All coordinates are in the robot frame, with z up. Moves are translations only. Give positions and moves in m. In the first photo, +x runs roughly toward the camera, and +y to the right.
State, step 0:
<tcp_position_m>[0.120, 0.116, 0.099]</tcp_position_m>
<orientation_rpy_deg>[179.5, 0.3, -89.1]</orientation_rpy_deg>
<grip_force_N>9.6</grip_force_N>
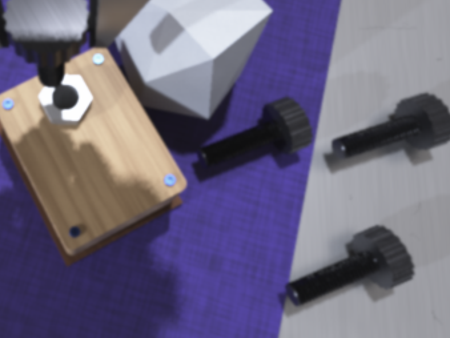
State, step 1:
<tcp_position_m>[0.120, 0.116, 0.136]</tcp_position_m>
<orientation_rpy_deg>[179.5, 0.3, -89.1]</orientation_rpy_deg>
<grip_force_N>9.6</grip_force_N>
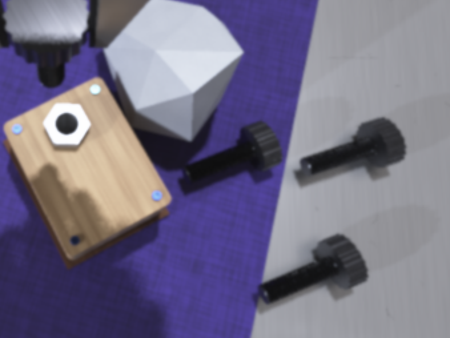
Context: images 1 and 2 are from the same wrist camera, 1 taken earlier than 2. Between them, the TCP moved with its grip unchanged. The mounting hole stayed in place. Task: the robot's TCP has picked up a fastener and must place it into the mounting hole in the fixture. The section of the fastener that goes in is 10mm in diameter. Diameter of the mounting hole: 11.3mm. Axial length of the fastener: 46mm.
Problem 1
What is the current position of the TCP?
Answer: [0.120, 0.116, 0.136]

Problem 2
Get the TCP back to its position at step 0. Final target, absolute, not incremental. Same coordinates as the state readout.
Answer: [0.120, 0.116, 0.099]

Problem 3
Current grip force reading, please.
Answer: 9.6 N
